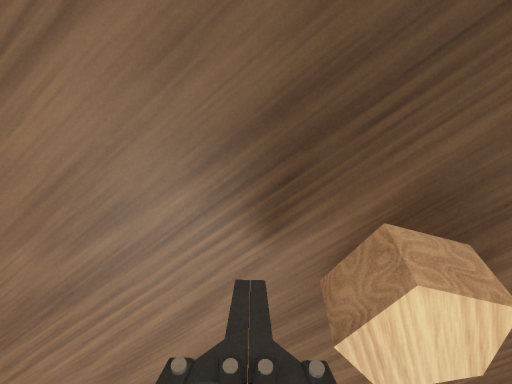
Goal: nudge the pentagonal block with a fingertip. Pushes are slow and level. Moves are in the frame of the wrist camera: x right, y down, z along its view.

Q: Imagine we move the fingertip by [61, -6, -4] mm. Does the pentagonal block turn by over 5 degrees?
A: Yes
